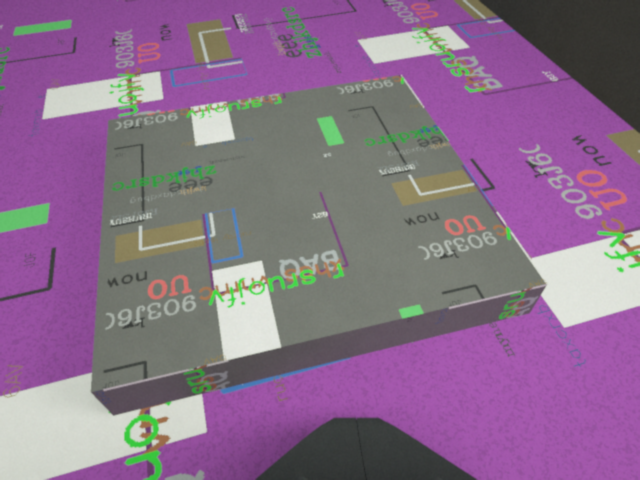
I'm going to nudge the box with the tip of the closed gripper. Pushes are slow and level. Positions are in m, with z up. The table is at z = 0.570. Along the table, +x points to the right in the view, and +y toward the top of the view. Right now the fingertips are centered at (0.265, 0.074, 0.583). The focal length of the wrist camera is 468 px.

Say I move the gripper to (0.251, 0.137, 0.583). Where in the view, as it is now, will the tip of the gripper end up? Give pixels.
(317, 279)

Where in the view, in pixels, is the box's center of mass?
(292, 204)

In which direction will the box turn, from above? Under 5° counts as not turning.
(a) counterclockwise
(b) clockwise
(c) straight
c

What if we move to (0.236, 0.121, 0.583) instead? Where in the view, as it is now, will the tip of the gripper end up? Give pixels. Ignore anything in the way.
(282, 309)

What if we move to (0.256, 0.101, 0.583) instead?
(329, 353)

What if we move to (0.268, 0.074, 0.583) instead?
(364, 421)

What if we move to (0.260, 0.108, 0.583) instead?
(340, 338)

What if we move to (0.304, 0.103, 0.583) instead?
(451, 347)
